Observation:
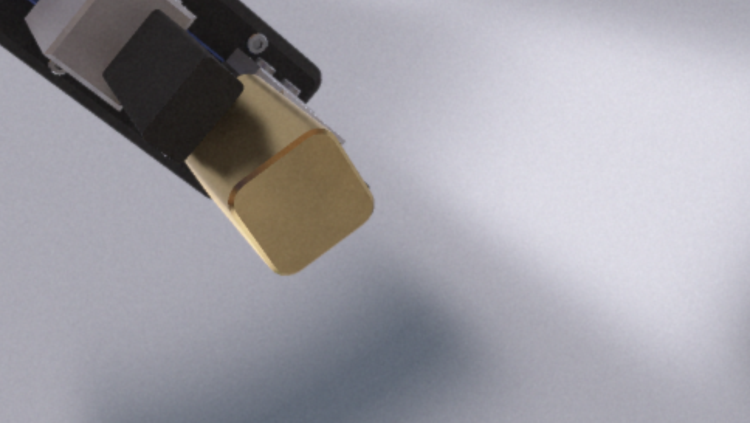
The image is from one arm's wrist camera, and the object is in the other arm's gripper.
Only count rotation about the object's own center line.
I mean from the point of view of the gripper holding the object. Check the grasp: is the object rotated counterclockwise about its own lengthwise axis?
yes

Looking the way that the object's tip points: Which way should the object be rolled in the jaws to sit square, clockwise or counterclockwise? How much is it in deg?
15° clockwise

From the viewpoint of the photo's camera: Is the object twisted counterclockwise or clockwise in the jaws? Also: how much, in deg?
15° clockwise
